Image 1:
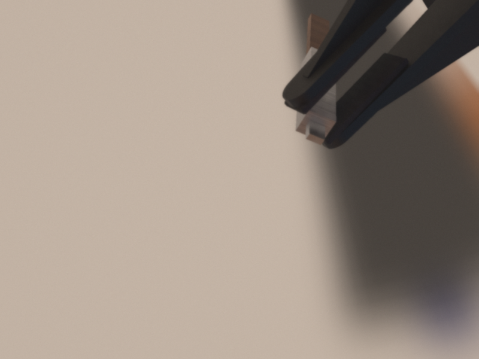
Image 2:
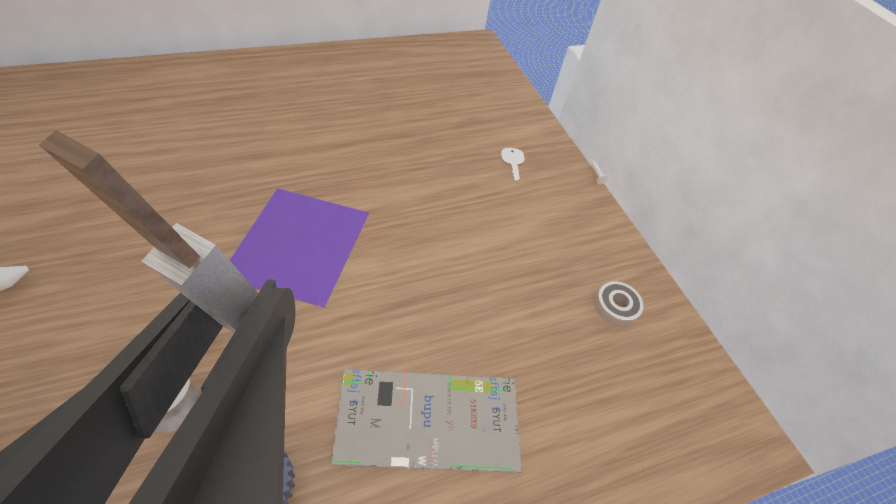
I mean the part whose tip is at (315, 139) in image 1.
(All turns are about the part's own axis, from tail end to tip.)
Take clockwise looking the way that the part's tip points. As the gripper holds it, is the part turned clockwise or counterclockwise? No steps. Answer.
clockwise

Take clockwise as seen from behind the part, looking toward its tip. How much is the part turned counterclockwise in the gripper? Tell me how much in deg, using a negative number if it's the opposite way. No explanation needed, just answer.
-29

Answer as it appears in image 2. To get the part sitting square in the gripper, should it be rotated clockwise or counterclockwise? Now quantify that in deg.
counterclockwise, 29 degrees
